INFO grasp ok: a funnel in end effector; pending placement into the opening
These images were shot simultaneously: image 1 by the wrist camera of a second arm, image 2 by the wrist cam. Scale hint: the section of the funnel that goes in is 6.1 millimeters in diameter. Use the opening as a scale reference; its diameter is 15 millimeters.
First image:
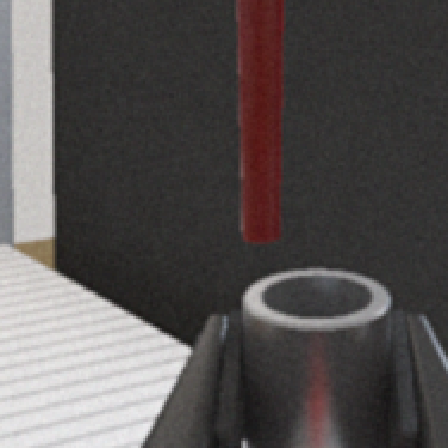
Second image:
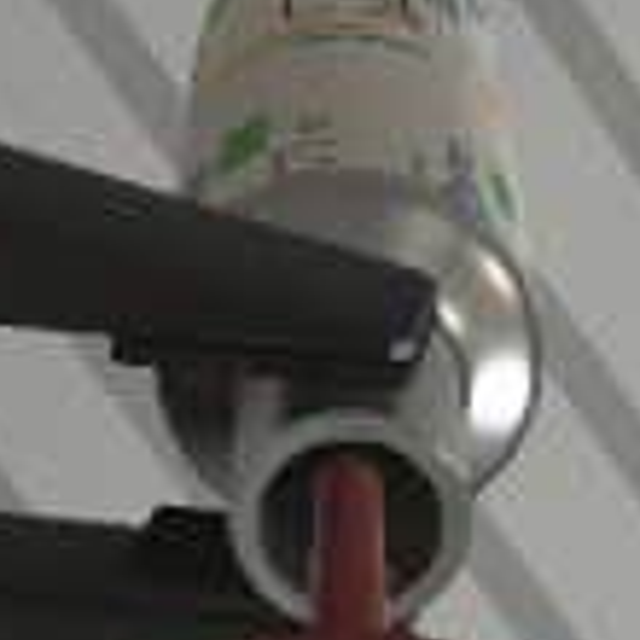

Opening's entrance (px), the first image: (316, 295)
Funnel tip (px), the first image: (261, 236)
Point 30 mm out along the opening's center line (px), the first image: (316, 70)
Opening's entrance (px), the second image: (349, 523)
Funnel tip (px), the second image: (348, 485)
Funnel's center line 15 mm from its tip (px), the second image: (348, 580)
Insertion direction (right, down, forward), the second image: [0.01, -0.27, 0.96]
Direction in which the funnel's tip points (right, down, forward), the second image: [0.02, -0.27, 0.96]
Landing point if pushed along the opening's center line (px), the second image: (347, 439)
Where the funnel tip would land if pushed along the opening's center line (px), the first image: (261, 296)
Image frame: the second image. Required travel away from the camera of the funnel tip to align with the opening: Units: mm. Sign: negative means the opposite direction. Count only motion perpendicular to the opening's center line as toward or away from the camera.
7.3
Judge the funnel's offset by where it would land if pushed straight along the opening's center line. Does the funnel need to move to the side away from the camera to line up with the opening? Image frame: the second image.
Yes
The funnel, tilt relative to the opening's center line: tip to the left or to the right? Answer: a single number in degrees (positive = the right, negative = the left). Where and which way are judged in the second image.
0.1
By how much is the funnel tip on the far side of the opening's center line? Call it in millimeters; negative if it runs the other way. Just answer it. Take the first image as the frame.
-0.1
